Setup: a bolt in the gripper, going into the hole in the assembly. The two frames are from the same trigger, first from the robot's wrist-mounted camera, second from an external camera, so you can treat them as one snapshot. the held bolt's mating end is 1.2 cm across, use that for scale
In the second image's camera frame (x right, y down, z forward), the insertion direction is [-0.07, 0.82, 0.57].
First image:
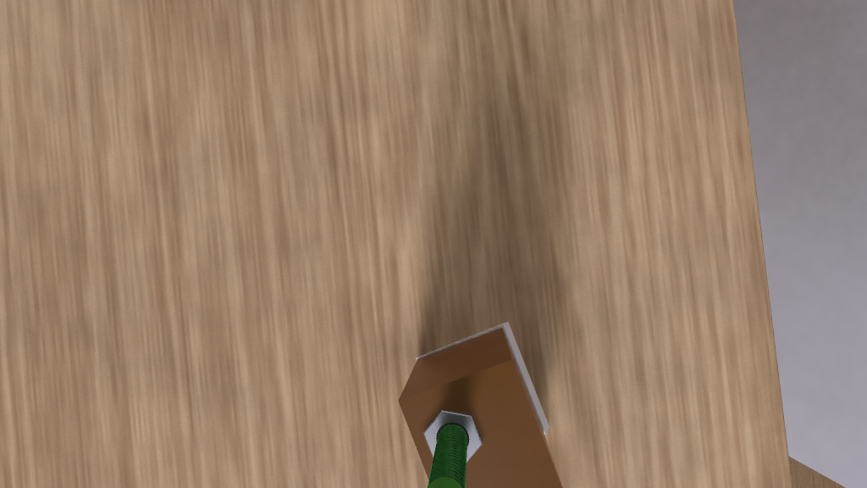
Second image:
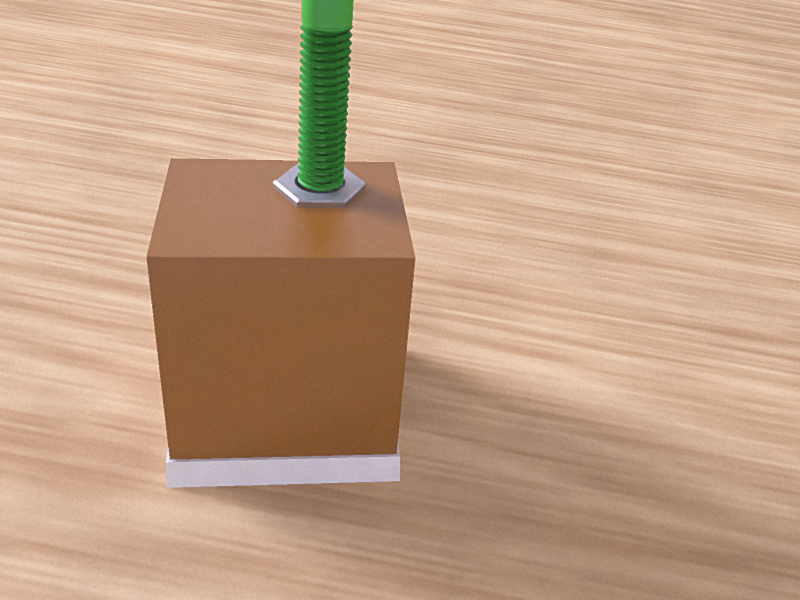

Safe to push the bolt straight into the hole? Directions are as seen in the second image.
Yes. It's lined up and straight, so guide it straight in.
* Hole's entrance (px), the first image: [452, 438]
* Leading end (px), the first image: [452, 438]
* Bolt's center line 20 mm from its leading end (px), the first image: [449, 463]
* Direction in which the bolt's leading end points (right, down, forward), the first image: [0.10, 0.00, 1.00]
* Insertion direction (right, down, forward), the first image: [0.09, -0.02, 1.00]
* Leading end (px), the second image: [320, 180]
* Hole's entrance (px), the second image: [320, 181]
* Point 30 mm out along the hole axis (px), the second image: [322, 65]
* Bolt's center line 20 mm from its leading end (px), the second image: [323, 105]
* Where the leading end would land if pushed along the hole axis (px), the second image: [320, 181]
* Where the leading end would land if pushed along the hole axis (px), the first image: [452, 438]
